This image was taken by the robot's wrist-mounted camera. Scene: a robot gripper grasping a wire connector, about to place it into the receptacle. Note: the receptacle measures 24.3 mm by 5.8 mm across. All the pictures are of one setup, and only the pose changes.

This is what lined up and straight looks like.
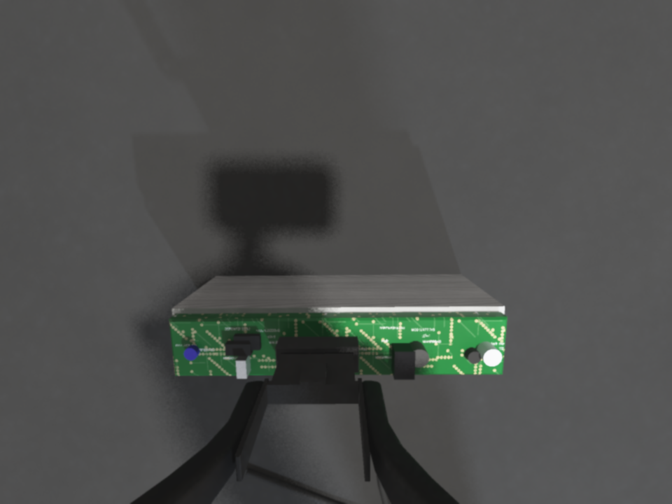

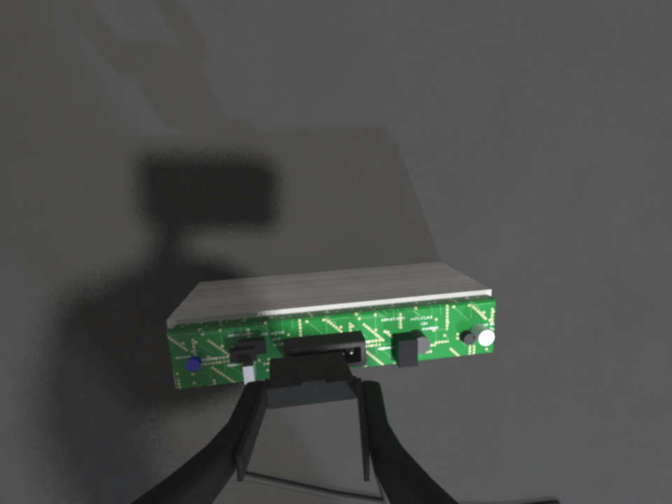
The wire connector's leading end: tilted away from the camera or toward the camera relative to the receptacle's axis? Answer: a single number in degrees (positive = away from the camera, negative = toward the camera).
2
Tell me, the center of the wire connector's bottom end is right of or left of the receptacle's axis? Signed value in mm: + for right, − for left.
-6.6
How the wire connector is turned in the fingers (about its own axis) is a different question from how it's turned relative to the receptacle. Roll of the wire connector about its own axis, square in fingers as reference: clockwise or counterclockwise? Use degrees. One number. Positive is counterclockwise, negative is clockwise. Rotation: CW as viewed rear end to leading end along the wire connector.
0
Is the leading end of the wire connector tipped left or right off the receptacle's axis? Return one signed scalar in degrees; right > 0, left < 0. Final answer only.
-3
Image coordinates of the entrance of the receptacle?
(326, 358)
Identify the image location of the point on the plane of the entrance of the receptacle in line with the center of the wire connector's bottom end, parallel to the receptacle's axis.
(306, 360)
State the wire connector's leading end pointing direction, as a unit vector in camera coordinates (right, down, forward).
[-0.18, -0.15, 0.97]
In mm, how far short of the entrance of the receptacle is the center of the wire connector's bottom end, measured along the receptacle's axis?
1.5 mm
